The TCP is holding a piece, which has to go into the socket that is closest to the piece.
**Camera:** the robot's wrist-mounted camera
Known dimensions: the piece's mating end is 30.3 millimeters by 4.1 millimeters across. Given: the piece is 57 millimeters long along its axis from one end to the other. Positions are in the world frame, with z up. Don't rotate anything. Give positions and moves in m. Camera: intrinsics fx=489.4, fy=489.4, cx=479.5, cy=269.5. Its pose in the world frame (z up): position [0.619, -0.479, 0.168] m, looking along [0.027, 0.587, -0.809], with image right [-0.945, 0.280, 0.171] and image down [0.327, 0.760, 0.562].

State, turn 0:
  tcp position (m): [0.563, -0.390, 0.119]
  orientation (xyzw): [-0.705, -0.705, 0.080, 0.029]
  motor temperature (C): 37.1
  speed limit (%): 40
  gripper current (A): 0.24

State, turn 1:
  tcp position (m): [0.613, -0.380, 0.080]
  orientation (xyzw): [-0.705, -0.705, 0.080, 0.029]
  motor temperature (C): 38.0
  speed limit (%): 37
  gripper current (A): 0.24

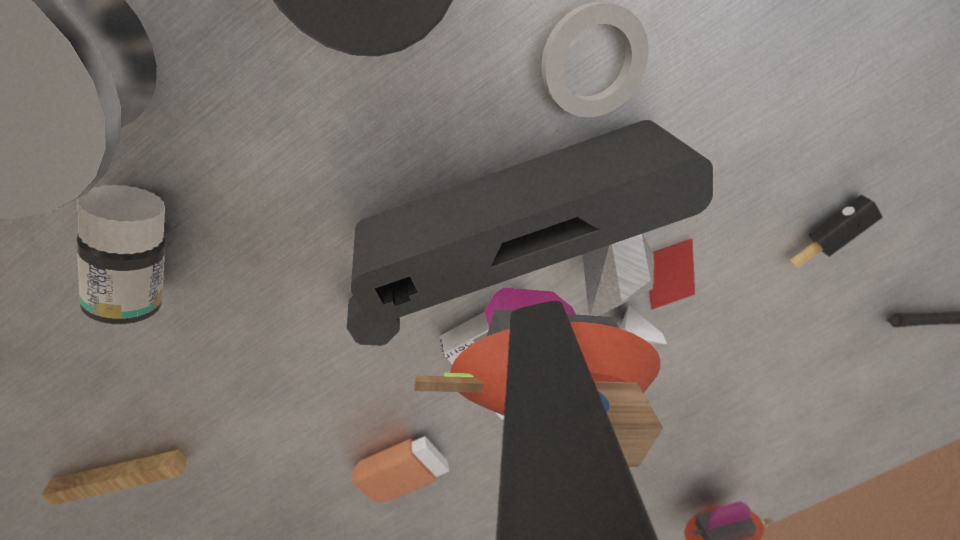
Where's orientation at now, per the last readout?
[-0.705, -0.705, 0.080, 0.029]
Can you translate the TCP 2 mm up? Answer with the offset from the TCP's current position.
[0.000, 0.000, 0.002]
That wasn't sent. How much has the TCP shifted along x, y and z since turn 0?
[0.050, 0.010, -0.039]
